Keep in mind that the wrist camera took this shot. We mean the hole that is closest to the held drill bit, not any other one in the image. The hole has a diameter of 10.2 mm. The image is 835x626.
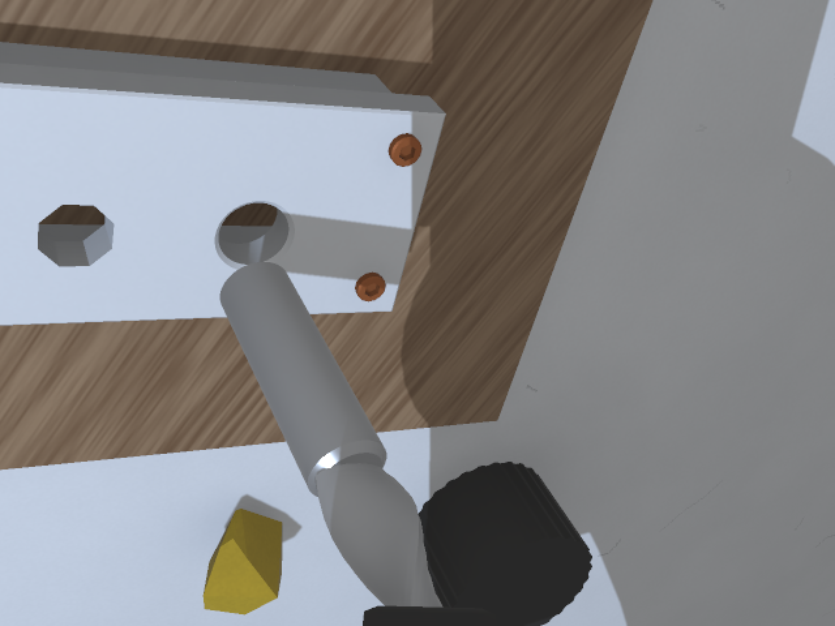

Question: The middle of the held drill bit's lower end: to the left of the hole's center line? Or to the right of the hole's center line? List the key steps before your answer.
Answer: Leading end at x=252, y=285, hole at x=255, y=236
Gap along the axis ≈ 11.0 mm
Pushed straight in, it lands at x=231, y=242
Its miss has a component of 23.5 px left
Scale that way ≈ 7.17 px/mm
Offset = 23.5 / 7.17 = 3.3 mm
Answer: Left

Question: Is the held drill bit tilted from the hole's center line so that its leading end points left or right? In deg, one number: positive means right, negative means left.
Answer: -1

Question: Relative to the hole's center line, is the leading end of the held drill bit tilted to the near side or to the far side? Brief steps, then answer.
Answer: If it were straight, the held drill bit would be seen about 38° from end-on
It's seen about 45° from end-on
Its tail end leans 45 - 38 = 7° to the far side, so its leading end points to the near side
Answer: Near side

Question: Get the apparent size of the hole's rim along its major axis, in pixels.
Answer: 72

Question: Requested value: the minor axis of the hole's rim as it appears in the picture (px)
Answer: 59

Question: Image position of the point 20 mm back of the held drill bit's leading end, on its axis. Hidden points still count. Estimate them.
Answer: x=307, y=391

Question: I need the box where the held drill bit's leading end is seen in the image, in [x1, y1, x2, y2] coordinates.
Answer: [224, 263, 279, 307]

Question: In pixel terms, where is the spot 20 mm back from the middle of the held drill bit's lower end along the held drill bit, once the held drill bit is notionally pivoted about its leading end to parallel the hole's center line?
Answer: x=297, y=380
